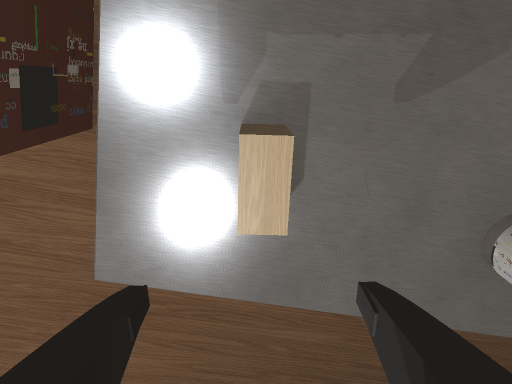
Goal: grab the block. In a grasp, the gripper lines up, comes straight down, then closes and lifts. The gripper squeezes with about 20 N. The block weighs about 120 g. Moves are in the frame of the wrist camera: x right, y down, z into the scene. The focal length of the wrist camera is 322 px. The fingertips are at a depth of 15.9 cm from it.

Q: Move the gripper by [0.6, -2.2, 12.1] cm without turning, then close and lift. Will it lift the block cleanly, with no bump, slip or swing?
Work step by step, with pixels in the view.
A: Open fingertips: [202, 225] and [320, 224]
Their height above the table: 3.7 cm
Way in: clear.
The fingers overlap it by 2.5 cm from their tips.
Width at the pads: 3.9 cm
Once gripped, the pads press on it head-on.
Weight: about 120 g
Center of mass: [262, 176], 3.9 cm horizontally from the middle of where it's gripped
The pads can hold that.
Answer: Yes
